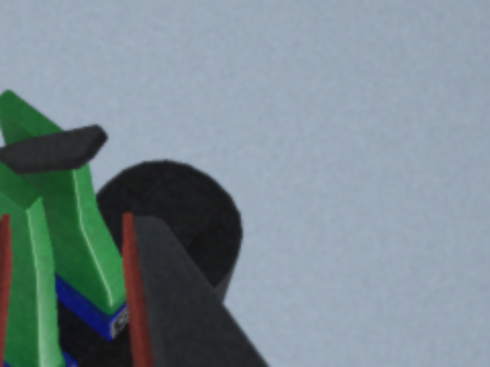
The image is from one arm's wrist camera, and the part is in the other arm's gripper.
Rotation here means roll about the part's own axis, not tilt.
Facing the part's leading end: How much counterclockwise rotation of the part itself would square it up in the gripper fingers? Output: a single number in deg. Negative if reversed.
-8
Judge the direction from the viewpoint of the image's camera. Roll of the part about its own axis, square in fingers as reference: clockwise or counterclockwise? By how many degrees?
8 degrees counterclockwise
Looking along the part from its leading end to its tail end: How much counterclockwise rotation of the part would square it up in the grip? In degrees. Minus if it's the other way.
-8
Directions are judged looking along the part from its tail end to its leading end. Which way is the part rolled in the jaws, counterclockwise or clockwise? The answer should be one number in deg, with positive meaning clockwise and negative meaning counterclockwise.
8
